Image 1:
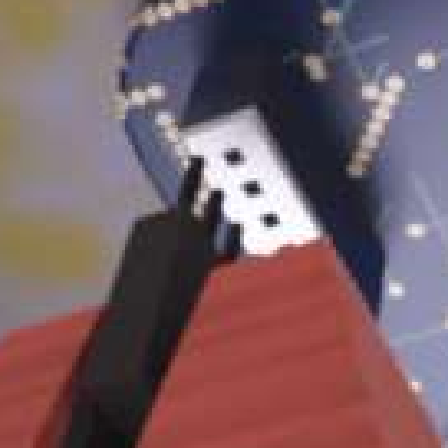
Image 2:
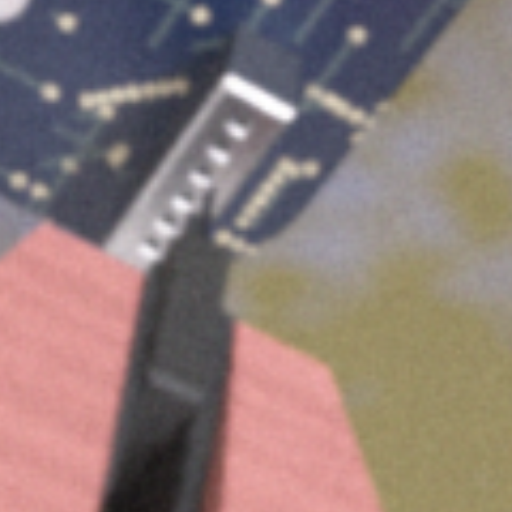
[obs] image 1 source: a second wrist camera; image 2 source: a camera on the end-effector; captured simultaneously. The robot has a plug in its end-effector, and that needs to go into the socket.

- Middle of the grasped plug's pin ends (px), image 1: (247, 241)
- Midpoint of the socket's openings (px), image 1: (279, 236)
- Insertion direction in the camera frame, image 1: [-0.01, -0.49, 0.87]
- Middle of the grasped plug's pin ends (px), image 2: (164, 251)
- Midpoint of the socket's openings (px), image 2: (194, 187)
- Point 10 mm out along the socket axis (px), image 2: (173, 273)
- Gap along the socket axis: 4.3 mm
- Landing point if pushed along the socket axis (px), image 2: (173, 215)
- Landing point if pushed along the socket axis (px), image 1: (257, 199)

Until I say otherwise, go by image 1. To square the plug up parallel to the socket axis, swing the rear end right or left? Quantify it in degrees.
0°

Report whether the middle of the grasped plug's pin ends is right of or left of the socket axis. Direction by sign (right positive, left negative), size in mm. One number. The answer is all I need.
-1.8

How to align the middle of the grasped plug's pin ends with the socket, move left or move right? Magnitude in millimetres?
Right, 1.8 mm

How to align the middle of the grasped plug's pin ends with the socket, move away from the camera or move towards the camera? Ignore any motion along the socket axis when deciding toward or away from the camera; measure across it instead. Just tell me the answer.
Away

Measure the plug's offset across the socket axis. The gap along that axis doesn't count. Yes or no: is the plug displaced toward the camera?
Yes
